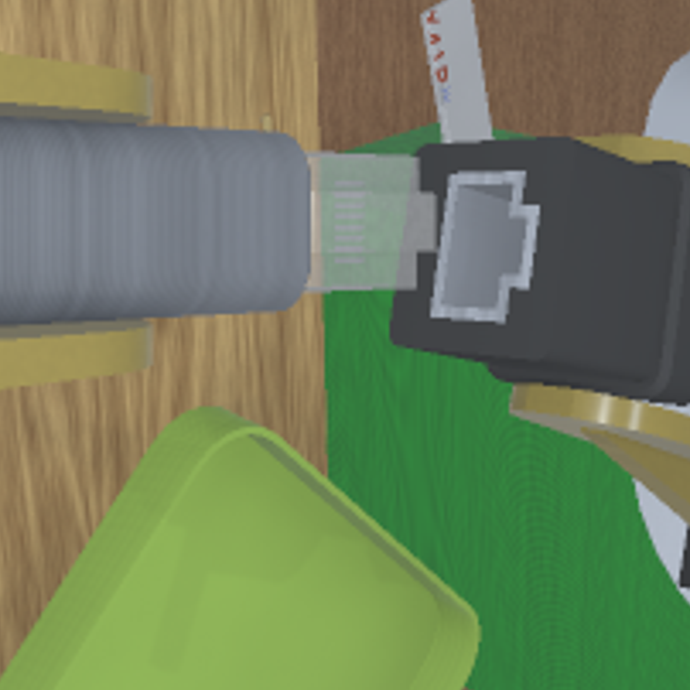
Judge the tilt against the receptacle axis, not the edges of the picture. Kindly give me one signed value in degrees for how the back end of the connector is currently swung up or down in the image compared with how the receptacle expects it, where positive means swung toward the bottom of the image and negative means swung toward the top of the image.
+11°
